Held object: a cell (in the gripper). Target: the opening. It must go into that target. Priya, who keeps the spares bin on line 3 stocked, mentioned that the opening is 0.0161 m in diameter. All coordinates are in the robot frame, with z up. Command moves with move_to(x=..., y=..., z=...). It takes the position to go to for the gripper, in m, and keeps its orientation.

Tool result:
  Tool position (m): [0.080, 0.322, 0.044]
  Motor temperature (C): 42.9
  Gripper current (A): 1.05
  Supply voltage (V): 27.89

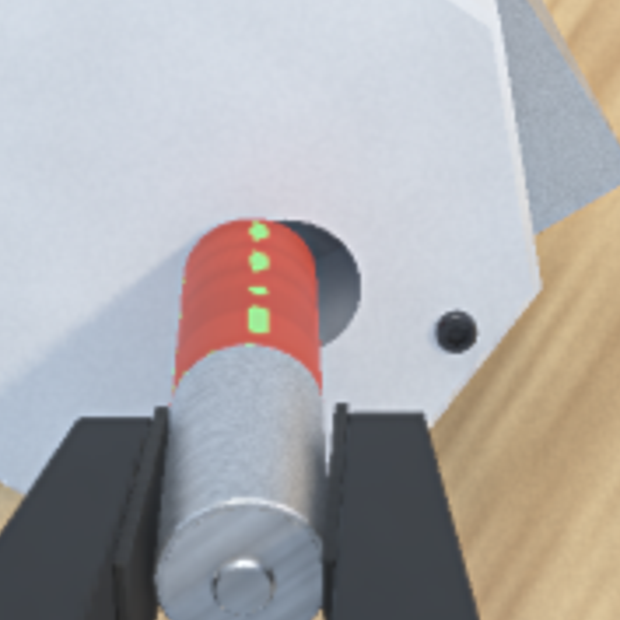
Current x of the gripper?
0.080 m
